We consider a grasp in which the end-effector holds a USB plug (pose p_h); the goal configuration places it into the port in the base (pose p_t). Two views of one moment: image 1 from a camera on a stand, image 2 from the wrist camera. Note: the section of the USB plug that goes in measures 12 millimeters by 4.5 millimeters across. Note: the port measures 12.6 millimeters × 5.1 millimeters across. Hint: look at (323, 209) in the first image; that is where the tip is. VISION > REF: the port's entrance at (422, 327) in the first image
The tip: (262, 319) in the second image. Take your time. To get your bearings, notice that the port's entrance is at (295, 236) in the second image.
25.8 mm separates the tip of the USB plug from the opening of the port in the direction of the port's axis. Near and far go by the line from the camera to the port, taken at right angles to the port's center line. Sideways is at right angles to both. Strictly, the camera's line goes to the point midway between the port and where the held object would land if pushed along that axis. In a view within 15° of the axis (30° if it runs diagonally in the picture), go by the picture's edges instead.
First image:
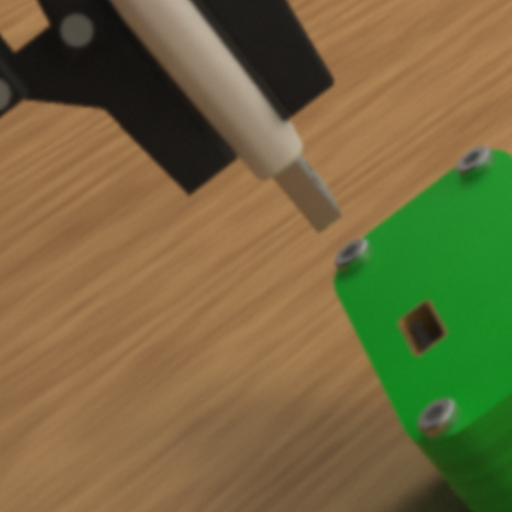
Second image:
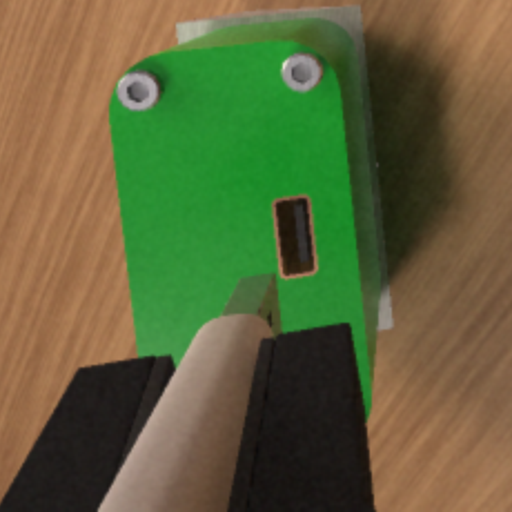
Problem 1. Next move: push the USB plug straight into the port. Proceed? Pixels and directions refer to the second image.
Yes. It's lined up and straight, so push it straight in.
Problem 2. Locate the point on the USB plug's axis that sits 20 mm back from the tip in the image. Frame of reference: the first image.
(243, 112)
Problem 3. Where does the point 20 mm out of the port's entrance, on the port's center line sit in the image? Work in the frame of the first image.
(346, 236)
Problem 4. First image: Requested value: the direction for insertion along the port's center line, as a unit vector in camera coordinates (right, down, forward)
[0.55, 0.67, 0.50]
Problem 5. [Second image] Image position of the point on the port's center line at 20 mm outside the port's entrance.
(270, 298)
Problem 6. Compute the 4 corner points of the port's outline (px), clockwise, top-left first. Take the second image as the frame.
(275, 201), (307, 197), (315, 271), (283, 276)
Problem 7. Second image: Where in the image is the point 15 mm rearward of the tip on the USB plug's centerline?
(232, 396)
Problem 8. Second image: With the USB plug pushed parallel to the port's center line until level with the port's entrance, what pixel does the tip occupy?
(296, 235)
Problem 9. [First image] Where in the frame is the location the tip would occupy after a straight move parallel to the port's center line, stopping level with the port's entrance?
(421, 329)
